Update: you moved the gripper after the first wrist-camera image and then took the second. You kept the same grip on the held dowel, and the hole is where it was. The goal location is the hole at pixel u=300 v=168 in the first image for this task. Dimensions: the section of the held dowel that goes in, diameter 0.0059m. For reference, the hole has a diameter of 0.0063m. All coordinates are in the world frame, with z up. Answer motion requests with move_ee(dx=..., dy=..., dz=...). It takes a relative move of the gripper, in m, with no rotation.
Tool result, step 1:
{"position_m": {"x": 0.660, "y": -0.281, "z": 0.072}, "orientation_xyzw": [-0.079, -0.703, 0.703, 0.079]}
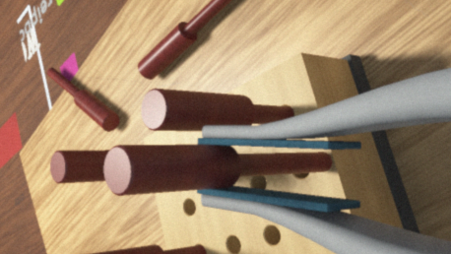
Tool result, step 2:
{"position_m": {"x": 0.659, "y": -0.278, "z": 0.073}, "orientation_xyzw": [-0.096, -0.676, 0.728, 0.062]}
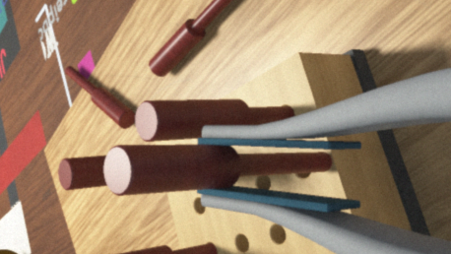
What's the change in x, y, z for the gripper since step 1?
{"x": -0.001, "y": 0.003, "z": 0.001}

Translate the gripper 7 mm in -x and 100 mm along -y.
move_ee(dx=-0.007, dy=-0.100, dz=0.000)
